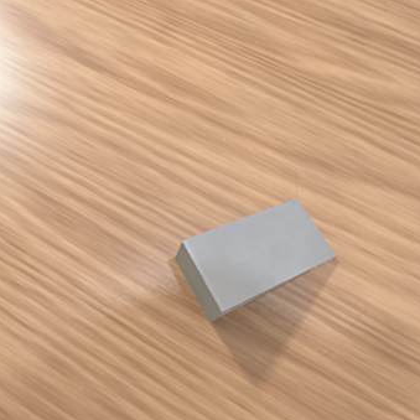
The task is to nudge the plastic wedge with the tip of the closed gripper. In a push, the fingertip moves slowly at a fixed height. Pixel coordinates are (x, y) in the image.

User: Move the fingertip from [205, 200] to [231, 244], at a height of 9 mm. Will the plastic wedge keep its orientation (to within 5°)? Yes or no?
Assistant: Yes
